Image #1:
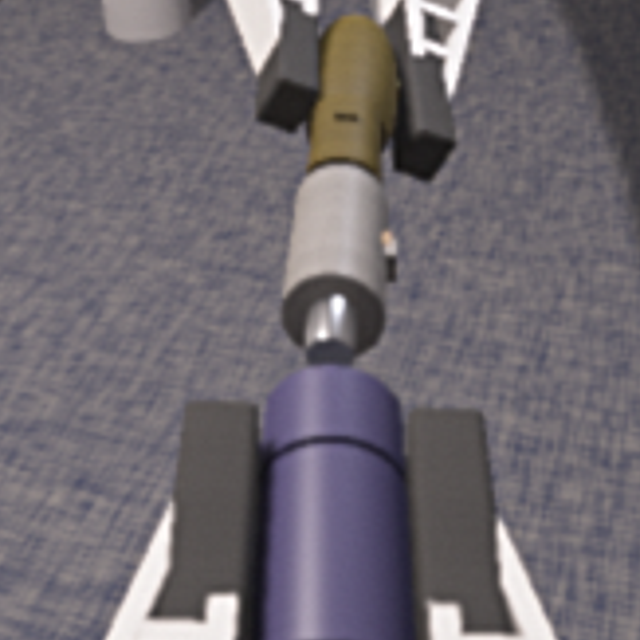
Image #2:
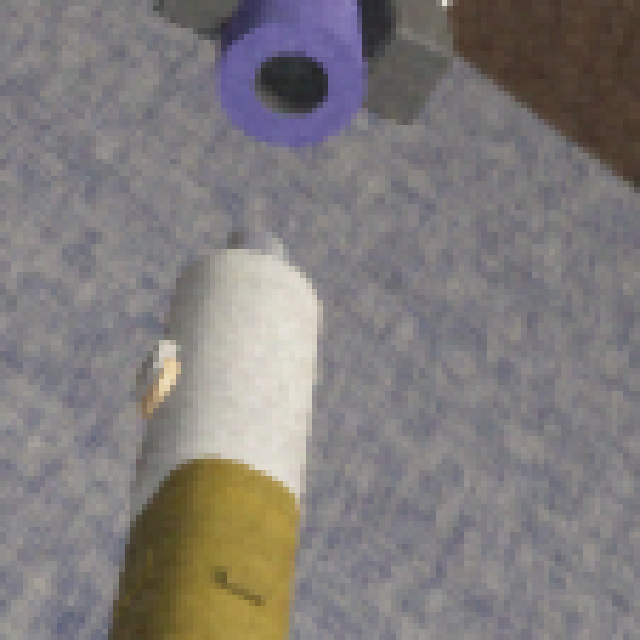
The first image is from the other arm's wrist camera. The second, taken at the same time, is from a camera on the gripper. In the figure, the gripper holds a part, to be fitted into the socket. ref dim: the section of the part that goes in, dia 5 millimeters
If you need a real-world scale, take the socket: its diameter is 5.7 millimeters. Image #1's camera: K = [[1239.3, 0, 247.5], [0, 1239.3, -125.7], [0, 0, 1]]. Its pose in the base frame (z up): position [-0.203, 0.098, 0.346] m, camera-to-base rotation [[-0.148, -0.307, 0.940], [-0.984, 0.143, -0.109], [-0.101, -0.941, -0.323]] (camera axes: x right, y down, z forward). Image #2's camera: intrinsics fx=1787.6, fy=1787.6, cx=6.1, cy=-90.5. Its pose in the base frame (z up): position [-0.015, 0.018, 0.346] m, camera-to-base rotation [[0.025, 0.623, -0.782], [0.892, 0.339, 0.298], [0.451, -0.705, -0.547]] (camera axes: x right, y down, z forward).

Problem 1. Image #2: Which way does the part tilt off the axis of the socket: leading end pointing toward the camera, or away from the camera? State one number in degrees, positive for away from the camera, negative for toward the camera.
-5

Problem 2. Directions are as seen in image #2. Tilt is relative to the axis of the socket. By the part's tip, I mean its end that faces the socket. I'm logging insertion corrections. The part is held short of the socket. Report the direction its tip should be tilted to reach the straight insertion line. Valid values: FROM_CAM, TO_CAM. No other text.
FROM_CAM

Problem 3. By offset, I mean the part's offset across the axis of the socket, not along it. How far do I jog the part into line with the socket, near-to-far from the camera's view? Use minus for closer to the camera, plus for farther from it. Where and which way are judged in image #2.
-6.5 mm

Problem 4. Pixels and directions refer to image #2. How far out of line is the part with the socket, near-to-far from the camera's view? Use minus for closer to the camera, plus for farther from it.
+6.5 mm

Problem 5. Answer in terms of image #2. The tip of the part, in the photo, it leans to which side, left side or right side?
right

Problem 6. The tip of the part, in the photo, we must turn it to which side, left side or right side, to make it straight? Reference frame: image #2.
left

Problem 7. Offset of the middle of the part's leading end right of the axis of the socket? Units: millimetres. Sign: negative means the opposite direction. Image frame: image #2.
-3.1
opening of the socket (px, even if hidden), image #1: [333, 416]
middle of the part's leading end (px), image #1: [329, 357]
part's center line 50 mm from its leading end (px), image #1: [350, 102]
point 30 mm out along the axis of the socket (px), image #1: [333, 185]
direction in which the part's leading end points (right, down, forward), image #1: [-0.12, 0.33, -0.94]
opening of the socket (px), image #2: [290, 85]
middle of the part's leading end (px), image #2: [253, 251]
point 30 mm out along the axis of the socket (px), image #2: [298, 329]
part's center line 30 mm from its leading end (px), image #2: [204, 578]
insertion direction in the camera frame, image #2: [0.12, -0.45, 0.88]
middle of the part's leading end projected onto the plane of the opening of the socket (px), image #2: [253, 152]
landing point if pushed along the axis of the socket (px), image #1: [329, 474]
